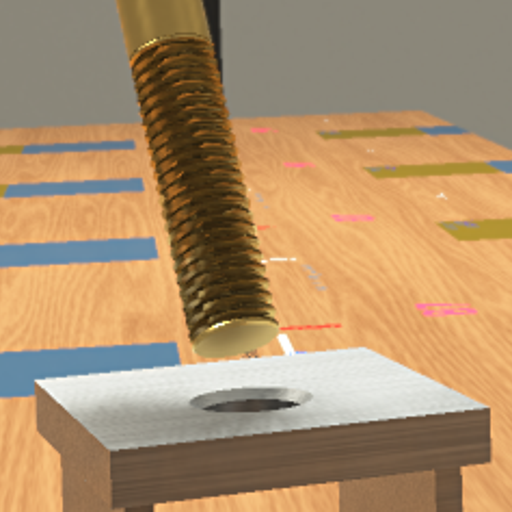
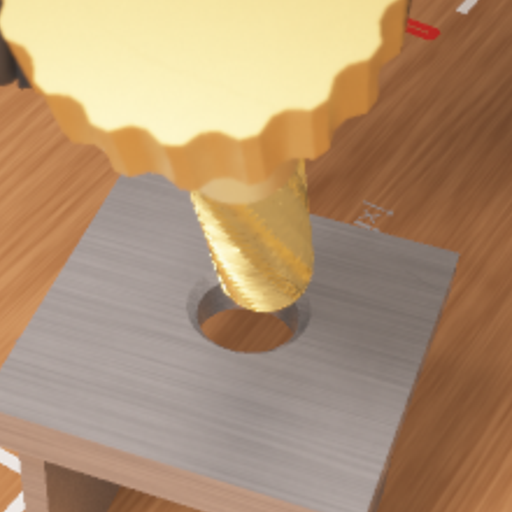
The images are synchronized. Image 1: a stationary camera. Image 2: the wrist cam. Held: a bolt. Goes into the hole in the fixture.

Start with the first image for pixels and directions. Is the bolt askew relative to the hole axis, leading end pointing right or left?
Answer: Right

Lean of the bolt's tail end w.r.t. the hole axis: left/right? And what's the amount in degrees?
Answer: 10° left

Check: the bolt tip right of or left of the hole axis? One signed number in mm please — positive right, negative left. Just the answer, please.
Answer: -1.4

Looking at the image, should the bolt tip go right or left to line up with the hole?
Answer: Right

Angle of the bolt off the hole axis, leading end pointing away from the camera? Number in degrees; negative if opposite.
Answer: -29

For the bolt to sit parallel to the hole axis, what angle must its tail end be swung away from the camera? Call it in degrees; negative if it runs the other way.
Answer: -29
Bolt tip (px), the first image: [236, 341]
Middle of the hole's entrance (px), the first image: [251, 399]
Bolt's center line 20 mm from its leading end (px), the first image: [197, 172]
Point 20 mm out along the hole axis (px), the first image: [244, 212]
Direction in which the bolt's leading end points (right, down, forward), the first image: [0.25, 0.86, -0.45]
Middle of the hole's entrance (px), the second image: [248, 307]
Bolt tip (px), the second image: [265, 267]
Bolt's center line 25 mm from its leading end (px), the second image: [248, 186]
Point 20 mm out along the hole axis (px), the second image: [261, 160]
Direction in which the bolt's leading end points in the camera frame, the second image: [0.13, 0.16, 0.98]
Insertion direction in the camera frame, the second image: [-0.01, 0.63, 0.78]
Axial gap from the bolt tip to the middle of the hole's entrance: 6.3 mm
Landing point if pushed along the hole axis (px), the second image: [261, 310]
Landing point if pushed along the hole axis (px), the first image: [238, 400]
